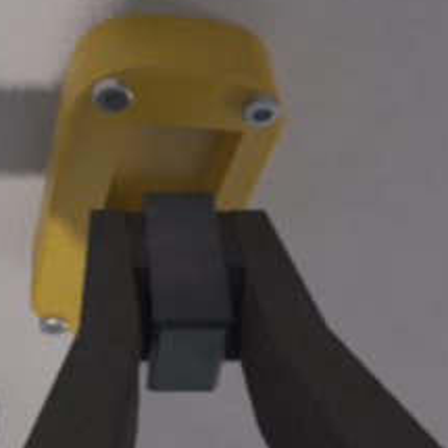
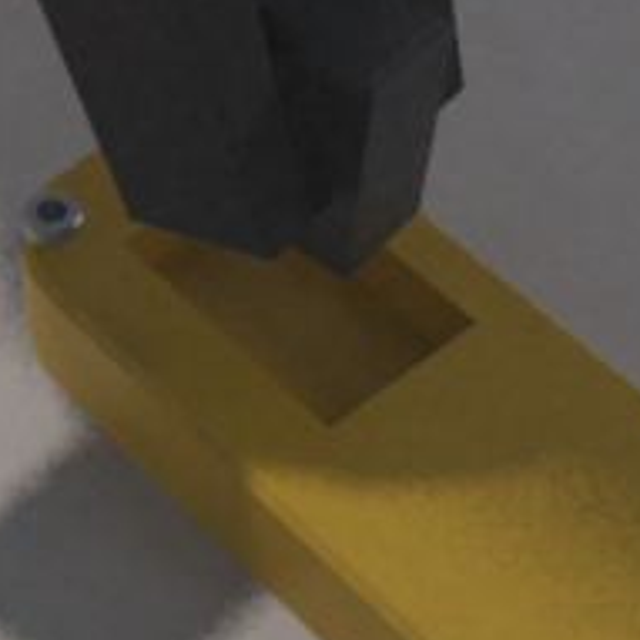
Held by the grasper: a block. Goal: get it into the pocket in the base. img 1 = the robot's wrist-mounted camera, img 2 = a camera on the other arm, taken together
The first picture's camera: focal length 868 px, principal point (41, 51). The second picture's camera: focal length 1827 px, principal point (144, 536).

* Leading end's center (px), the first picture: (172, 226)
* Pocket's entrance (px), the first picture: (166, 181)
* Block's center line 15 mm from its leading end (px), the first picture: (182, 313)
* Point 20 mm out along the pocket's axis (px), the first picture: (178, 288)
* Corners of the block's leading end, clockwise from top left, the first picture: (149, 191), (205, 191), (194, 258), (143, 258)
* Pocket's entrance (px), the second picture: (297, 281)
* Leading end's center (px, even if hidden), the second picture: (290, 196)
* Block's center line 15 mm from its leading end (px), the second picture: (305, 64)
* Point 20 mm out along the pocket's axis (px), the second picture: (316, 119)
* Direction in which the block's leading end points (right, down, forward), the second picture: [-0.01, 0.54, 0.84]
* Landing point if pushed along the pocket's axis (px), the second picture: (282, 273)
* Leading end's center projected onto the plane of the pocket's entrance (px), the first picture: (167, 175)

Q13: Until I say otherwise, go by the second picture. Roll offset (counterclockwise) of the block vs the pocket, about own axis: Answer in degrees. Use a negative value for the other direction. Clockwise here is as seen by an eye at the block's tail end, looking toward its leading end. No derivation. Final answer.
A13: 9

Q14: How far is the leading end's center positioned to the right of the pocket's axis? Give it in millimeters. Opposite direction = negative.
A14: -1

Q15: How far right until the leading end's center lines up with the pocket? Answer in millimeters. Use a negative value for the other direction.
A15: 1

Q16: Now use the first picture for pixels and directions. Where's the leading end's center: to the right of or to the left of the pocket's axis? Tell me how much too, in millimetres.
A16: 0 mm
